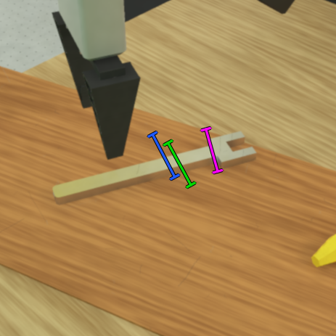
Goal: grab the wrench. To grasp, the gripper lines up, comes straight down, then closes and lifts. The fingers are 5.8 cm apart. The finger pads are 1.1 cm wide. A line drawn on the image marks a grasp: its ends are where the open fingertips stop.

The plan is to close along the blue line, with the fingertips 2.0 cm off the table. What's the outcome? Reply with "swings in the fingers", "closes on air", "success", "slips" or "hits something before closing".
closes on air
